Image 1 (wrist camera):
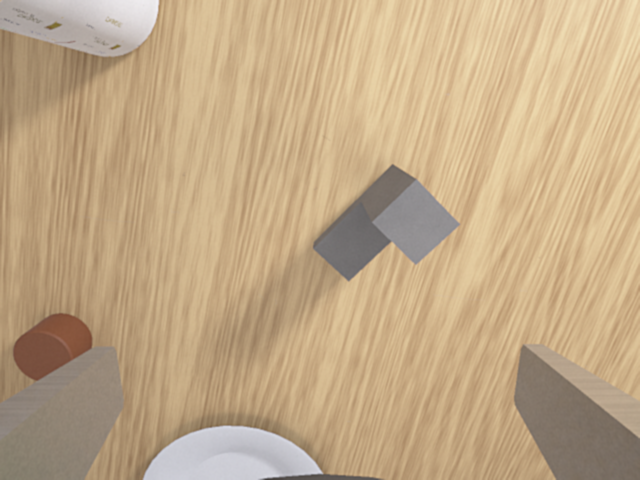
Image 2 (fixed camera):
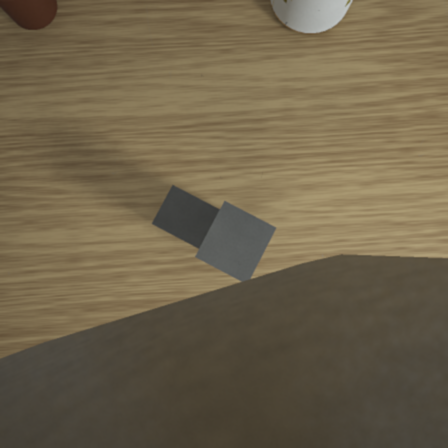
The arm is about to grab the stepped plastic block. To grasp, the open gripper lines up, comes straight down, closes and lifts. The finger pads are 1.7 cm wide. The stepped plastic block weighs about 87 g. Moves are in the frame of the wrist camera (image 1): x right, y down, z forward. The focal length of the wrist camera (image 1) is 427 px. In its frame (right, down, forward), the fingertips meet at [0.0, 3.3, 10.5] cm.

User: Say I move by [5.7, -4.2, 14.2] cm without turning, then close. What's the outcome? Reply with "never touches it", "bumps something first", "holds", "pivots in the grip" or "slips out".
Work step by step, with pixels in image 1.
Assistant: Open fingertips: [333, 224] and [502, 224]
Their height above the table: 4.4 cm
Way in: clear.
The fingers overlap it by 2.8 cm from their tips.
Width at the pads: 4.5 cm
Once gripped, the pads press on it head-on.
Weight: about 87 g
Center of mass: [390, 216], 0.7 cm horizontally from the middle of where it's gripped
The pads can hold that.
Answer: holds

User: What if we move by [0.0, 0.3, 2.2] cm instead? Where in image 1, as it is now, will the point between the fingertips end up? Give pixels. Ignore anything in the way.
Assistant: [319, 359]

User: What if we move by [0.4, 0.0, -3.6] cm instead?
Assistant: [342, 444]
